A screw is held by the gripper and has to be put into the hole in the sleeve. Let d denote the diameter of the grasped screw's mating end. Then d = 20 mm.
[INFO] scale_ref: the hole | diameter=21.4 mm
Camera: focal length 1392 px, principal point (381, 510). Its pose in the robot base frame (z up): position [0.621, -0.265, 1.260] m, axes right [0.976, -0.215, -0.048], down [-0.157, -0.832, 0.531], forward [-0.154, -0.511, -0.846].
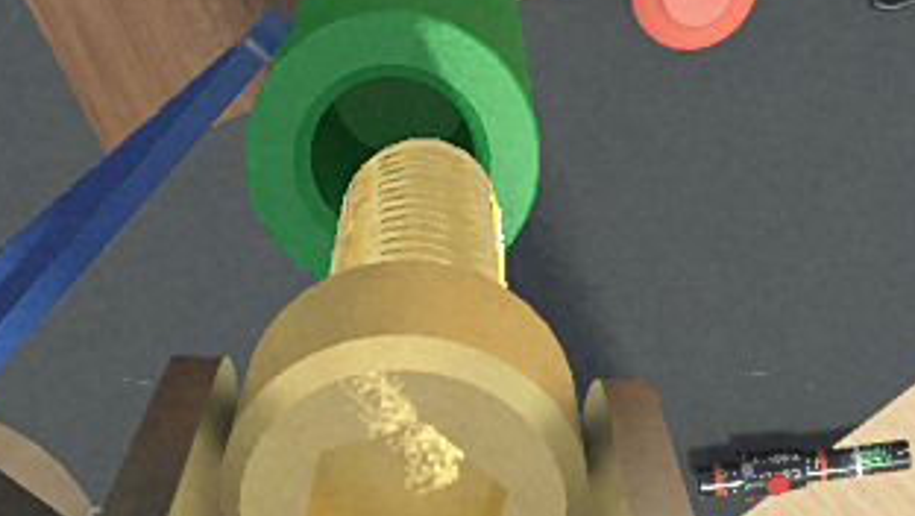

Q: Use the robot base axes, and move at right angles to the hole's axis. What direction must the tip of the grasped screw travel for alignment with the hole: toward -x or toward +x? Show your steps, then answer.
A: Move to the right ≈ -4.3 mm, along [0.96, -0.29, 0.00]
Move away from the viewer ≈ -3.7 mm, along [-0.29, -0.96, 0.00]
x: -4.3 × 0.96 + -3.7 × -0.29 = -3.1 mm
Final answer: -x
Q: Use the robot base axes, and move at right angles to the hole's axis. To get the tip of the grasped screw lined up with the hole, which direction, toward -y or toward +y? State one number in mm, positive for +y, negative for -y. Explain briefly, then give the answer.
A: Move to the right ≈ -4.3 mm, along [0.96, -0.29, 0.00]
Move away from the viewer ≈ -3.7 mm, along [-0.29, -0.96, 0.00]
y: -4.3 × -0.29 + -3.7 × -0.96 = 4.8 mm
Final answer: +4.8
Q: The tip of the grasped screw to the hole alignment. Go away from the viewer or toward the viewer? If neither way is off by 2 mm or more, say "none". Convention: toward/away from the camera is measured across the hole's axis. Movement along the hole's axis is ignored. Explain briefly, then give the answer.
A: Tip at (421, 213), hole at (391, 164)
Gap along the axis ≈ 6.7 mm
Pushed straight in, it lands at (422, 195)
Its miss has a component of 28.0 px away from the viewer
Scale that way ≈ 7.53 px/mm
Offset = 28.0 / 7.53 = 3.7 mm
Final answer: toward
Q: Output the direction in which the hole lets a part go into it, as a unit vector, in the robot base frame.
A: [0.00, 0.00, -1.00]
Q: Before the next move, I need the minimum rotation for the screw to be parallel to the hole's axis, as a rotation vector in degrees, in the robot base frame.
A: [0, 0, 0]
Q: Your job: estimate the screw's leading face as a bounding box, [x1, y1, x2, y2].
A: [349, 143, 492, 280]
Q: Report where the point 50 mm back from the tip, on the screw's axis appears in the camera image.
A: (409, 396)
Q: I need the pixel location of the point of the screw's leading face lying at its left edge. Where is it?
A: (349, 207)
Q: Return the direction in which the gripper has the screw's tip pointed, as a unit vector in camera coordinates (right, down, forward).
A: [0.05, -0.53, 0.85]
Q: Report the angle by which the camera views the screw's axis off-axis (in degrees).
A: 20°
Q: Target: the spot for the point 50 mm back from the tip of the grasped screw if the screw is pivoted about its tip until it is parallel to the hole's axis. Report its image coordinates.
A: (409, 396)
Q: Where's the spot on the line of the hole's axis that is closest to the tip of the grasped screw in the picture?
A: (389, 181)
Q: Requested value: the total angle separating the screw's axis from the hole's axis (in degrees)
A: 0°
